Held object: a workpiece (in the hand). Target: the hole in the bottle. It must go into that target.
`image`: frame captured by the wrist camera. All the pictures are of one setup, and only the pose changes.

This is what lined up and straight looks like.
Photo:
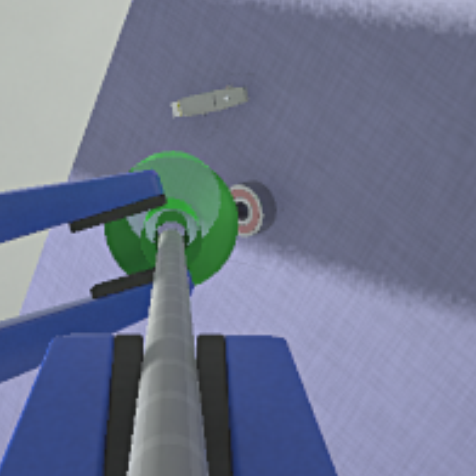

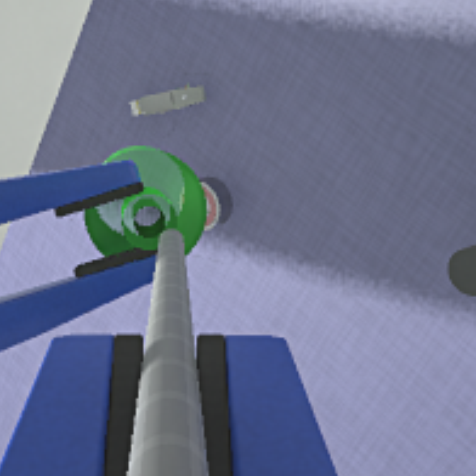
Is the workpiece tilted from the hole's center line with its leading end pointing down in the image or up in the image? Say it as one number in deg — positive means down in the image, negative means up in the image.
0
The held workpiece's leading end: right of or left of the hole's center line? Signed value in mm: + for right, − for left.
3.4
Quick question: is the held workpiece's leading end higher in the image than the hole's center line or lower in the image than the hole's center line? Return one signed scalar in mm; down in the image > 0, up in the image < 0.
1.6
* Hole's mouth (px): [149, 222]
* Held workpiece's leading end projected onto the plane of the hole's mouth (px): [165, 229]
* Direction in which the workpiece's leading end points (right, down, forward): [-0.06, -0.03, 1.00]

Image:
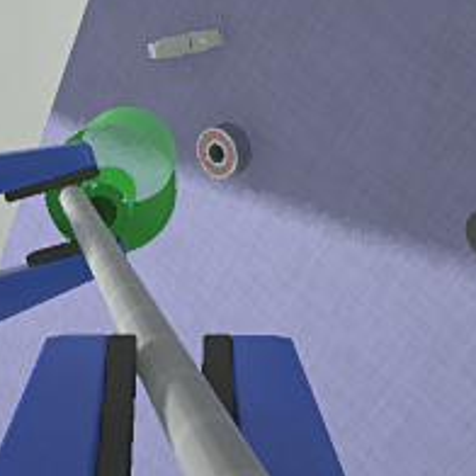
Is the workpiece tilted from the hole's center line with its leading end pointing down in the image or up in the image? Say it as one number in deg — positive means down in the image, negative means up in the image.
-1
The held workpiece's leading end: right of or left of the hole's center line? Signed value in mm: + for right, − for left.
-4.2
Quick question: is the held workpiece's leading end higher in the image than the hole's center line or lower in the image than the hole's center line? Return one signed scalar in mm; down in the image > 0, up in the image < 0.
-4.5
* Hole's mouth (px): [99, 212]
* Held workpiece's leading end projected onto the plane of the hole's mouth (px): [78, 190]
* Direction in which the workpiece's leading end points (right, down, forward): [-0.24, -0.12, 0.96]

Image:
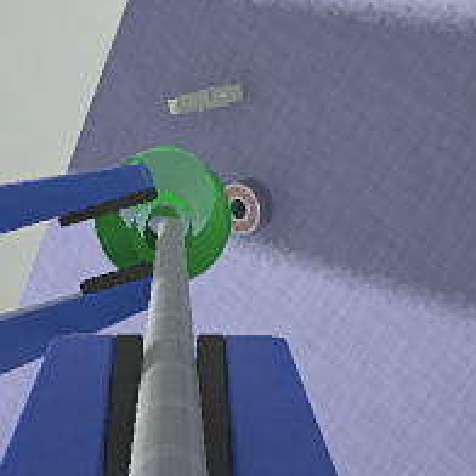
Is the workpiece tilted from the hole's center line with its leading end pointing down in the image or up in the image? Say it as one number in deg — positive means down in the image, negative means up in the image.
-1
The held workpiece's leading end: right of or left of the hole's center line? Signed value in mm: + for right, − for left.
1.8
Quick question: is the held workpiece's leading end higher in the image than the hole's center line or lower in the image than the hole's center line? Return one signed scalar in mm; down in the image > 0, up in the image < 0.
-0.8
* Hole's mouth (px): [161, 233]
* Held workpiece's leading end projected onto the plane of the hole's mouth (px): [170, 229]
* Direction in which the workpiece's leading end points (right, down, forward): [-0.06, -0.06, 1.00]

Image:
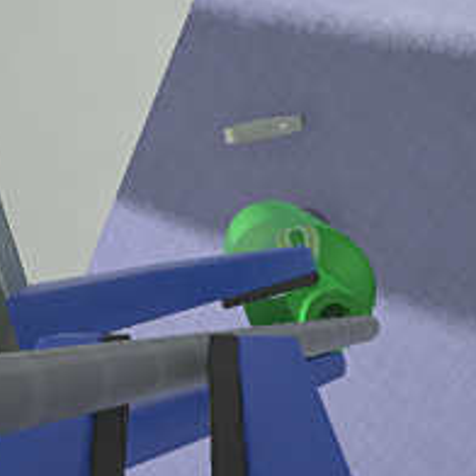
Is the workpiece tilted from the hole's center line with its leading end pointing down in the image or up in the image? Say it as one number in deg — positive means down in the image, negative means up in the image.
9
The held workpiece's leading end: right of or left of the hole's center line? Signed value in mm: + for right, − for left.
4.7
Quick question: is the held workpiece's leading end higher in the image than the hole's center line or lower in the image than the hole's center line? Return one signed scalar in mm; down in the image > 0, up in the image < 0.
-0.2
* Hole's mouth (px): [335, 321]
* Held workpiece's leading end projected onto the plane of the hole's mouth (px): [358, 319]
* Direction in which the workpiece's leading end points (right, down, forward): [0.31, 0.13, 0.94]

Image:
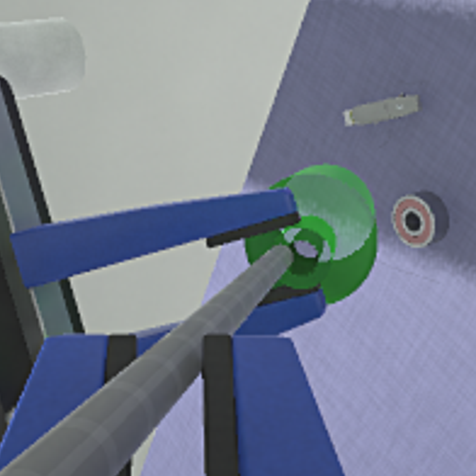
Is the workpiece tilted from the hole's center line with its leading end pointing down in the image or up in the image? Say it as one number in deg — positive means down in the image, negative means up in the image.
2
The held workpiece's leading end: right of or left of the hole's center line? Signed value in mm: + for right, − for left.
-3.4
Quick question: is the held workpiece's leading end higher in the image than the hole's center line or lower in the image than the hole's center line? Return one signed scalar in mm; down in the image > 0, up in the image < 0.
-0.9
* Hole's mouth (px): [300, 258]
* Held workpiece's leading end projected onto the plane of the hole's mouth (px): [283, 253]
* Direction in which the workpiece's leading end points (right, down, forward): [0.15, 0.00, 0.99]

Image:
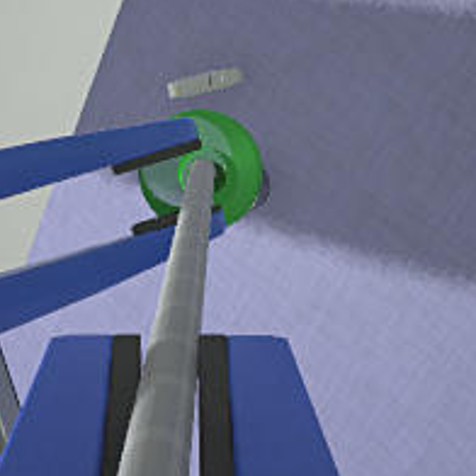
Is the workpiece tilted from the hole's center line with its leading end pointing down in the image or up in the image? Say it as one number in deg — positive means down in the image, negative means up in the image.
-8
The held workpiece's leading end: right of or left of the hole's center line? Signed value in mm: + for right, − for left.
-2.9
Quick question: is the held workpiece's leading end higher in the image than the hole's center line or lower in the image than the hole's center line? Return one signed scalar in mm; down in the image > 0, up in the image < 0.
-2.2
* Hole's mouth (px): [210, 177]
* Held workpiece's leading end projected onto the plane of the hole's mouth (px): [196, 167]
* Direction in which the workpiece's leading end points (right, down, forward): [0.00, -0.17, 0.99]

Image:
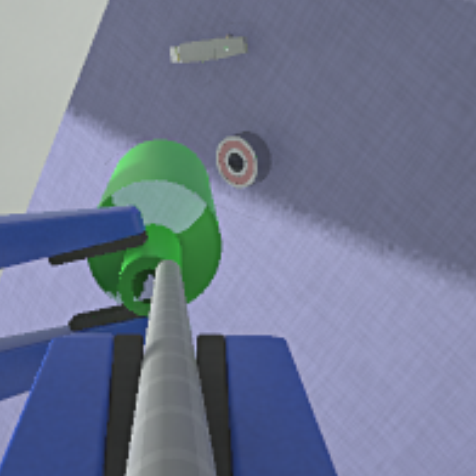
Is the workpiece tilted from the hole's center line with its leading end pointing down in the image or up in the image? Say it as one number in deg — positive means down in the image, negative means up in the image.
10
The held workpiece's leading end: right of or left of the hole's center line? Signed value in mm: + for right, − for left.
3.6
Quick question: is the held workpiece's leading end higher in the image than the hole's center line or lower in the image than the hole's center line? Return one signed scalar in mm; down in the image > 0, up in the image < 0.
-3.0
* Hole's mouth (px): [149, 286]
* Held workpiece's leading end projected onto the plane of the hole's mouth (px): [168, 270]
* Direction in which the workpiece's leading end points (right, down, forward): [-0.07, 0.03, 1.00]
